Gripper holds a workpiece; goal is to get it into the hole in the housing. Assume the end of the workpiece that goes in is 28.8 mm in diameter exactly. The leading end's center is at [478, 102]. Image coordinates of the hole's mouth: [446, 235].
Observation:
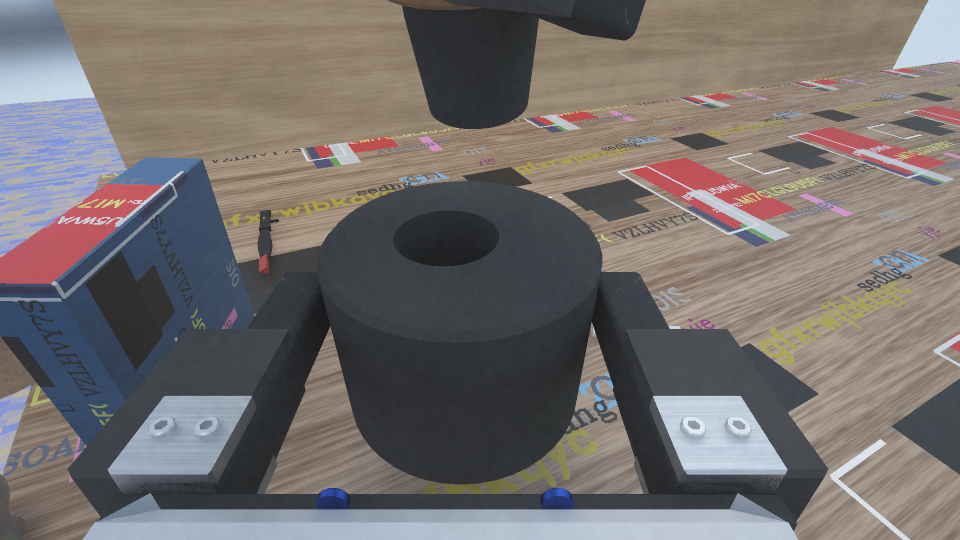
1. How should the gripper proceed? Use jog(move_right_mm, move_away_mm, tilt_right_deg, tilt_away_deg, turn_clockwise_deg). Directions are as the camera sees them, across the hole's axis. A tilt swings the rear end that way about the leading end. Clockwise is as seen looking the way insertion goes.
jog(-9.2, -6.8, 4, 12, 0)
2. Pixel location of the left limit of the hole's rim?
[393, 237]
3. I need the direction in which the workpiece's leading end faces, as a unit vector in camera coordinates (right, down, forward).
[0.06, 0.67, 0.74]
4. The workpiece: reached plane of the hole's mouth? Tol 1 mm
No
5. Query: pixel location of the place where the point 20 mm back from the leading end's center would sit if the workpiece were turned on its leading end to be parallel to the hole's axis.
[478, 10]
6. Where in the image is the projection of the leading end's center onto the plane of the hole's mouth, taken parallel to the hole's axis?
[478, 222]
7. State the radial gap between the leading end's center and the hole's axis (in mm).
11.4 mm
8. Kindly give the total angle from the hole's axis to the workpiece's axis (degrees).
12.2 deg
